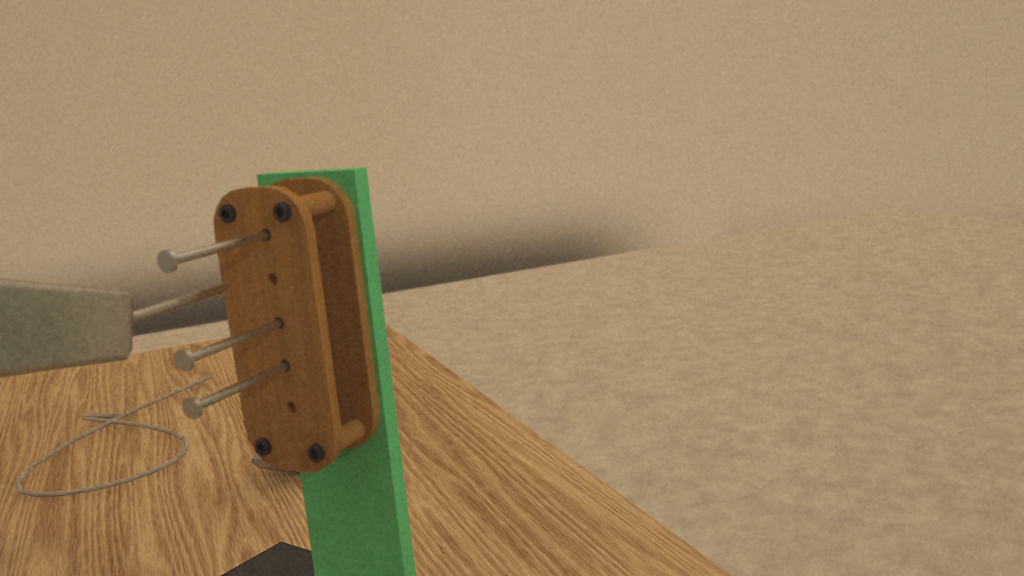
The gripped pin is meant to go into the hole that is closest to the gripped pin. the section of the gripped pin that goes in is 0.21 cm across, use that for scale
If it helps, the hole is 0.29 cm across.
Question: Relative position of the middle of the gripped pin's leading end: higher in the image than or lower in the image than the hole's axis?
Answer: higher
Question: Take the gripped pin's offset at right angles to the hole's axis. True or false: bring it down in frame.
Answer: True
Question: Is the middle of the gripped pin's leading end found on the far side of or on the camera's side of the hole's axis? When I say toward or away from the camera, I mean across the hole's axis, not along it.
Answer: far side
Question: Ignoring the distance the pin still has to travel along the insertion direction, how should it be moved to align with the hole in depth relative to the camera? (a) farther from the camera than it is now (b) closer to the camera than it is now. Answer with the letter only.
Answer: b
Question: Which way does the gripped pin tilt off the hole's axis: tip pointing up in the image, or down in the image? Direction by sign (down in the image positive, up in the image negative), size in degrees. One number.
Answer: 0
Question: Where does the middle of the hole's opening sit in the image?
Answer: [272, 279]
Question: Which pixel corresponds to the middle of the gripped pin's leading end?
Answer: [229, 285]
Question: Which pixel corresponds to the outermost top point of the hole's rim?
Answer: [270, 273]
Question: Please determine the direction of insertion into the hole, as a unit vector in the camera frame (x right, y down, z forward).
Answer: [0.45, -0.23, 0.86]
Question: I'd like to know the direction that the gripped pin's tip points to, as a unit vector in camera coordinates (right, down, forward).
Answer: [0.45, -0.23, 0.86]
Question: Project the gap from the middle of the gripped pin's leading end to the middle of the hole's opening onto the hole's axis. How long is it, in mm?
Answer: 8 mm
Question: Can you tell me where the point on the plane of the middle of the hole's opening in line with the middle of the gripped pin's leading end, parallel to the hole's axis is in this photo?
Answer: [256, 277]
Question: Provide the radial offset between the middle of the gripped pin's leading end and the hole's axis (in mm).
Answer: 5 mm
